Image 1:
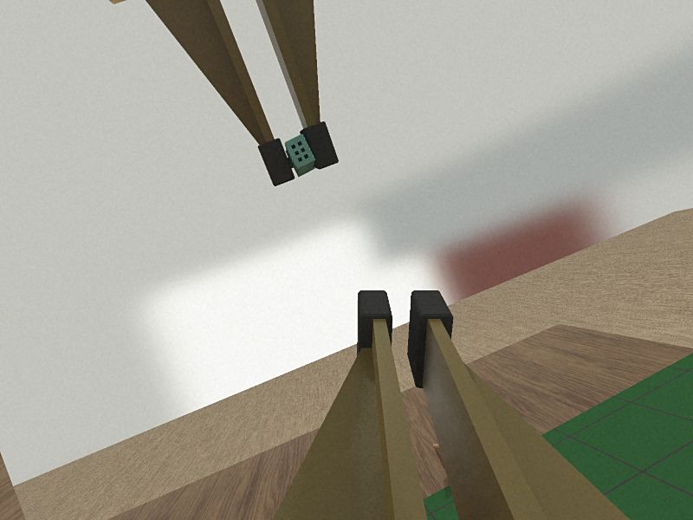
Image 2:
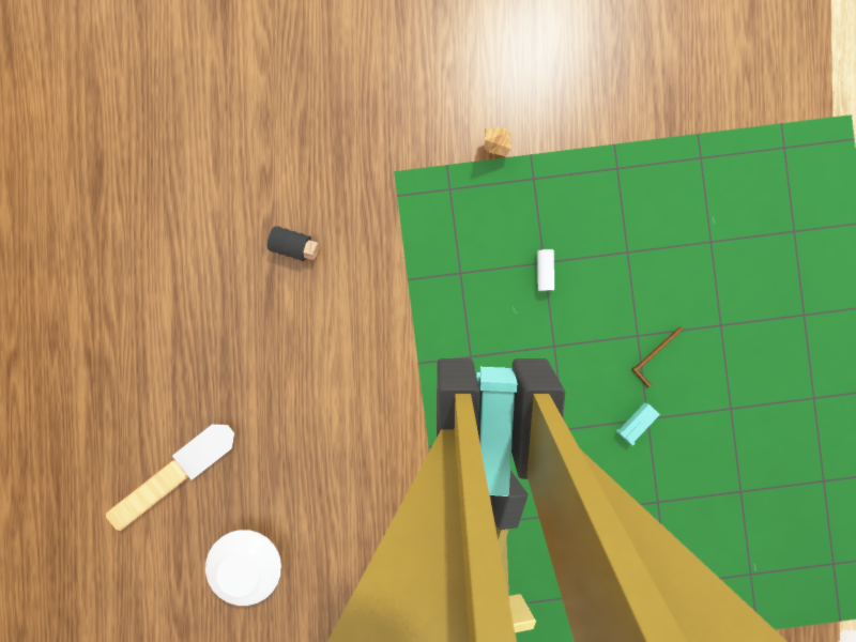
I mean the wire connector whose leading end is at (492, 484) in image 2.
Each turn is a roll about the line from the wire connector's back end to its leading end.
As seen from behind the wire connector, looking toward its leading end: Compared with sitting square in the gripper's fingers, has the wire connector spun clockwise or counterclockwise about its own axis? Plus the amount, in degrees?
Clockwise, 6°

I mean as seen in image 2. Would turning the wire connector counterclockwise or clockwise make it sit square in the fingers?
Counterclockwise

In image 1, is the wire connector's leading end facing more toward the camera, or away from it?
Toward
